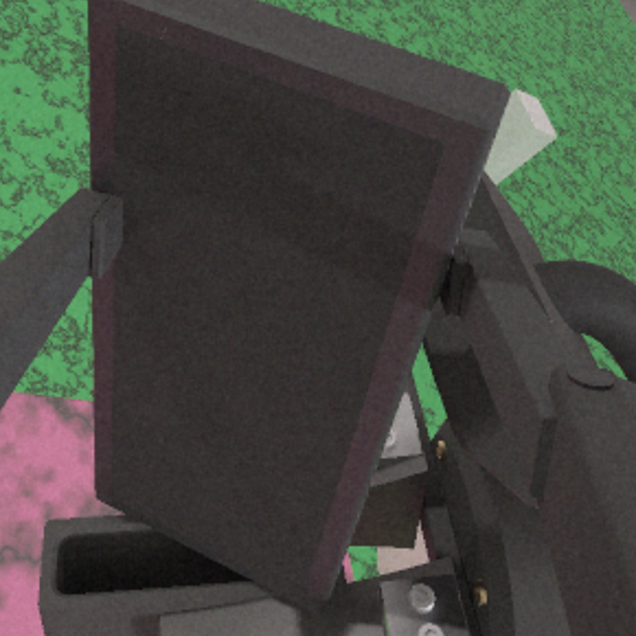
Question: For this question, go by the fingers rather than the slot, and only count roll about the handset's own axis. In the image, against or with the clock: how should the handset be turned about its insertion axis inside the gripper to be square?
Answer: against the clock

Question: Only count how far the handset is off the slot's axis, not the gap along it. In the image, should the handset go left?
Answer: Yes

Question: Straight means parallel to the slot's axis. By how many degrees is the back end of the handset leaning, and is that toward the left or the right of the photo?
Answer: 3°, toward the right.

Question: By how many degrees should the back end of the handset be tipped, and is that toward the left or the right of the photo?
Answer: 3°, toward the left.

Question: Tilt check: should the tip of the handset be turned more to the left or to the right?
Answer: right

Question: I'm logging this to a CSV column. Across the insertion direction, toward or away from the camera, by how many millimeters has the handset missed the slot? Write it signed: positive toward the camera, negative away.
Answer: -2.6

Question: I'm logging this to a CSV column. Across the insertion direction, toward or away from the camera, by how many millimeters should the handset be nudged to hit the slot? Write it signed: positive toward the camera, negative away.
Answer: 2.6

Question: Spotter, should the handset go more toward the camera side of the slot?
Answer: Yes

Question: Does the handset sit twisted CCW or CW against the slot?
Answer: It sits twisted 30° CW.
